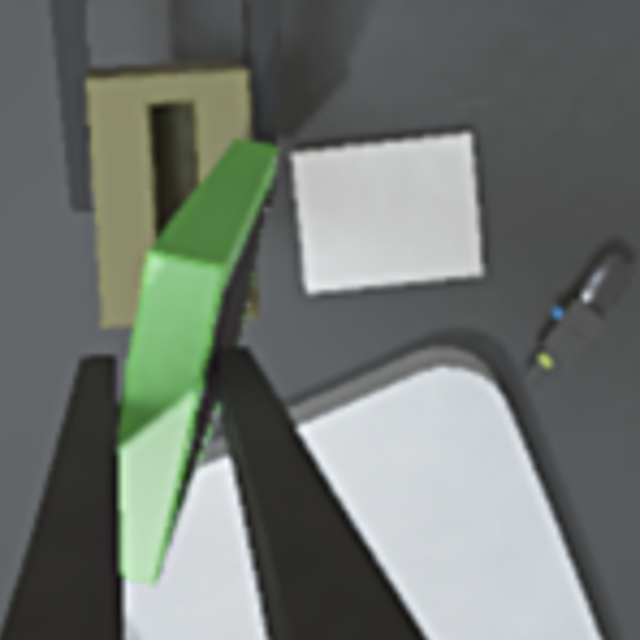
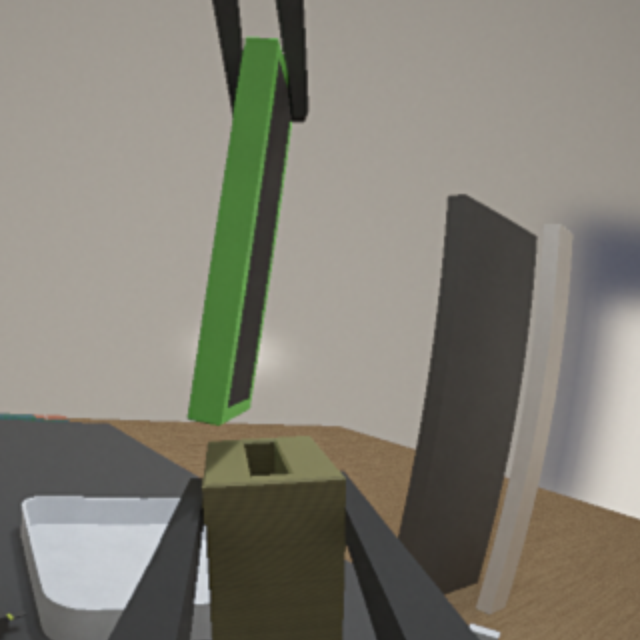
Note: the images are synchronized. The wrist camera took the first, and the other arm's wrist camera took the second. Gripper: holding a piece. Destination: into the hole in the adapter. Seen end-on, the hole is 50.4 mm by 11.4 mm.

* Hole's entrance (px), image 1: x=177, y=204
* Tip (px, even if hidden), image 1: x=237, y=244
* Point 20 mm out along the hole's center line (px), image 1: x=183, y=218
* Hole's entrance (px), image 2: x=263, y=455
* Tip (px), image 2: x=222, y=414
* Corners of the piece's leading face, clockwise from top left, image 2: x=189, y=420, x=224, y=405, x=248, y=410, x=219, y=426
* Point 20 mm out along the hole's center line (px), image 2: x=261, y=394
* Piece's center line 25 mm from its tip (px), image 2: x=233, y=341
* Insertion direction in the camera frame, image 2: [0.06, 0.99, 0.12]
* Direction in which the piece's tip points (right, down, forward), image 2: [-0.15, 0.98, 0.12]
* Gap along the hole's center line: 13.0 mm
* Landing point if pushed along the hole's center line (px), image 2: x=224, y=452
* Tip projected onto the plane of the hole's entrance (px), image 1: x=231, y=234
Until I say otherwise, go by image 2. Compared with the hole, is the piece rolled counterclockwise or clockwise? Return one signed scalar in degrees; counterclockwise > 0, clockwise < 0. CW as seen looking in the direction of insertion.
-13
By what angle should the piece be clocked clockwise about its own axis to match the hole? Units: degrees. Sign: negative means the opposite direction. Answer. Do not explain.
-13
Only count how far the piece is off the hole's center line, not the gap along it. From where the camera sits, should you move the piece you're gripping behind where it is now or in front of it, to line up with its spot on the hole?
In front
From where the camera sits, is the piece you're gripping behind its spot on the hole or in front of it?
Behind
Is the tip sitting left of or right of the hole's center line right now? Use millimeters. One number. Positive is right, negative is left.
-13.3
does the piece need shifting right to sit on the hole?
yes
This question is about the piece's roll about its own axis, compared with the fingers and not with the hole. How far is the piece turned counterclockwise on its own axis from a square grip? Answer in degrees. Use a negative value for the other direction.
-13
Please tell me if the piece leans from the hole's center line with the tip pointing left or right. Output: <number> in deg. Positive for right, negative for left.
-12
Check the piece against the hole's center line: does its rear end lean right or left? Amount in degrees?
12° right
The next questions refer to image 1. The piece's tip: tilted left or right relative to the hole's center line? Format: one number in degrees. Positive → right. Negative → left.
12
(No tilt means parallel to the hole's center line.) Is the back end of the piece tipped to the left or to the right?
left
